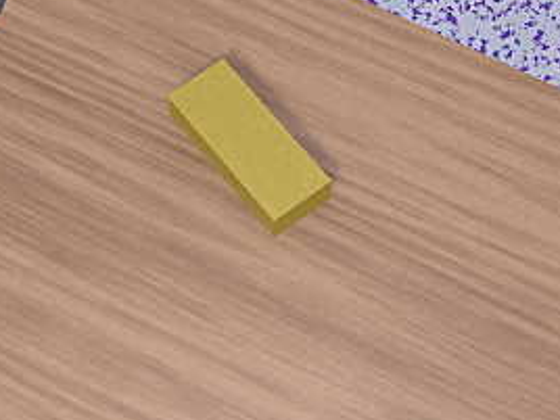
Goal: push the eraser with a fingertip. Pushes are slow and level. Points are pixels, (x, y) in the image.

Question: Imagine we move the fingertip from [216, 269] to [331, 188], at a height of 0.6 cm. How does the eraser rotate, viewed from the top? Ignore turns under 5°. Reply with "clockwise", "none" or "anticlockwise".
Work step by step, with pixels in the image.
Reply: In the image, it goes mostly right.
The center of mass is at [248, 146].
The push's line passes below the center of mass.
Pushing right, below the center of mass, turns it counterclockwise.
Answer: anticlockwise
